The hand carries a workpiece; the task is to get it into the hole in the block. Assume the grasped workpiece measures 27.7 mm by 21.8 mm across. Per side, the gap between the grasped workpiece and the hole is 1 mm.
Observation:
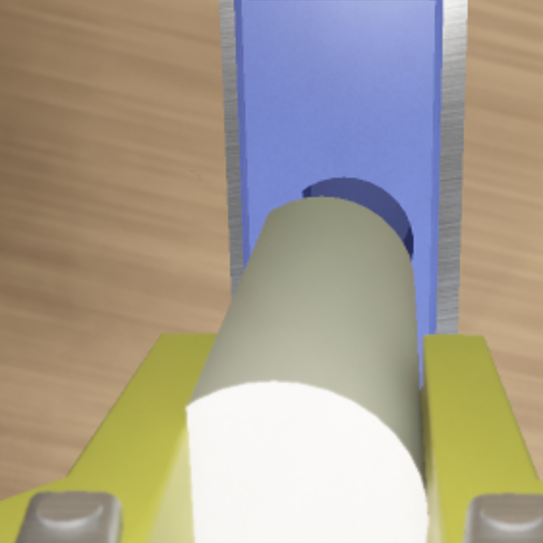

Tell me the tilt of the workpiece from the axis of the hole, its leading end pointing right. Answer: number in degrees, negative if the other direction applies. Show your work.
Leading end at (322, 286)
50 mm back along its center line: (296, 426)
If it were straight, that would be at (299, 426)
The difference has a component of 3.7 px left
At about 9.14 px/mm, that's 3.7 / 9.14 = 0.4 mm
Its tail end leans asin(0.4 / 50) = 0° that way
Final answer: 0
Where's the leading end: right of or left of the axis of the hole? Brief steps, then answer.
Leading end at (322, 286), hole at (344, 245)
Gap along the axis ≈ 72.1 mm
Pushed straight in, it lands at (340, 181)
Its miss has a component of 3.4 px left
Scale that way ≈ 4.73 px/mm
Offset = 3.4 / 4.73 = 0.7 mm
Final answer: Left
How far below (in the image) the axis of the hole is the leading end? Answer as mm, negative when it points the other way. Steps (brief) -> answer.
Leading end at (322, 286), hole at (344, 245)
Gap along the axis ≈ 72.1 mm
Pushed straight in, it lands at (340, 181)
Its miss has a component of 64.2 px up in the image
Scale that way ≈ 4.6 px/mm
Offset = 64.2 / 4.6 = 14.0 mm
Final answer: -14.0
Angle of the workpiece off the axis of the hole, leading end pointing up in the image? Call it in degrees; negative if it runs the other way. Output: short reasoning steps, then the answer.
Leading end at (322, 286)
50 mm back along its center line: (296, 426)
If it were straight, that would be at (299, 426)
The difference has a component of 0.2 px down in the image
At about 8.34 px/mm, that's 0.2 / 8.34 = 0.0 mm
Its tail end leans asin(0.0 / 50) = 0° that way
Final answer: 0
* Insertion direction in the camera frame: [0.00, -0.33, 0.94]
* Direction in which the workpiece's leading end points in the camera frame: [0.01, -0.33, 0.94]
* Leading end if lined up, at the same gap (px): (329, 372)
